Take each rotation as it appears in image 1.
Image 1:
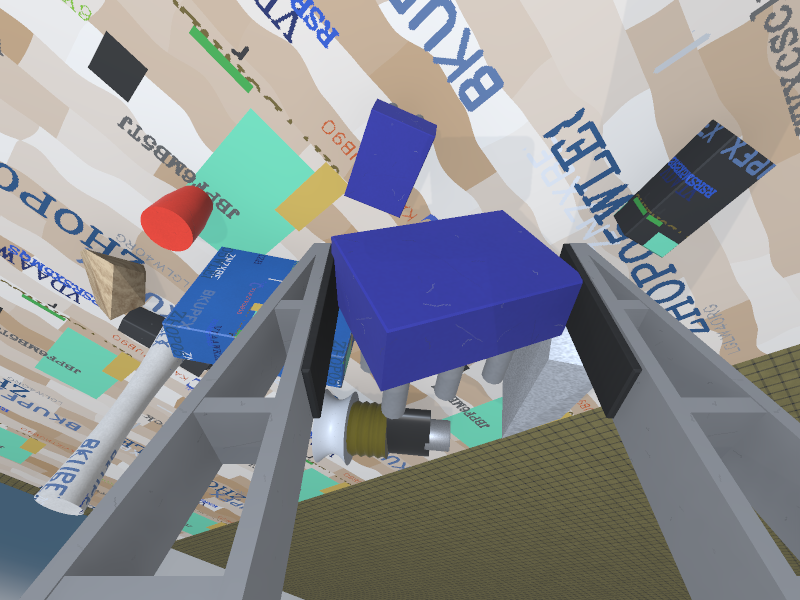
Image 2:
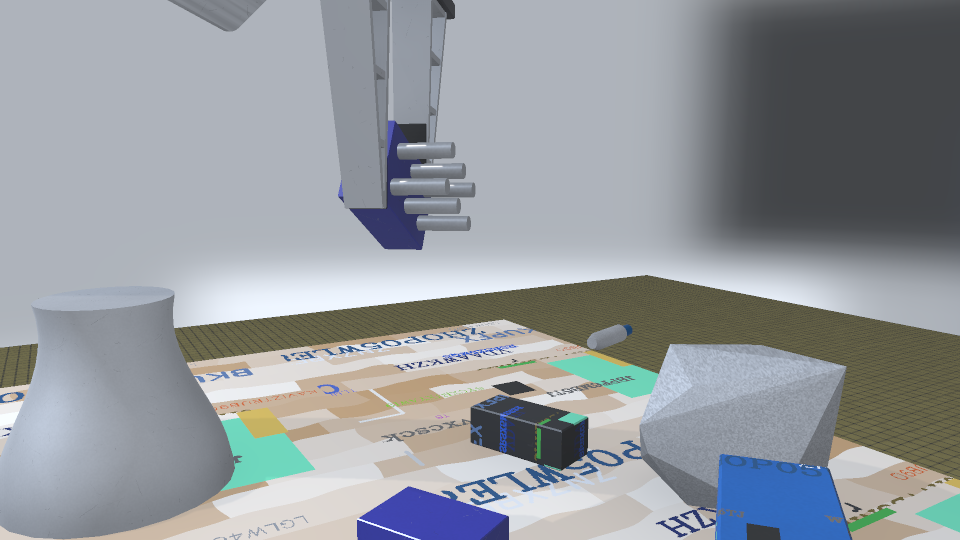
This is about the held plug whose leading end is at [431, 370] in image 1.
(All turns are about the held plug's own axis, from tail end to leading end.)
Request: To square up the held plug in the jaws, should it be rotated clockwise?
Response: Yes
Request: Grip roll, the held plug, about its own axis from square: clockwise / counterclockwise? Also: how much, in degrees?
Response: Counterclockwise, 25 deg
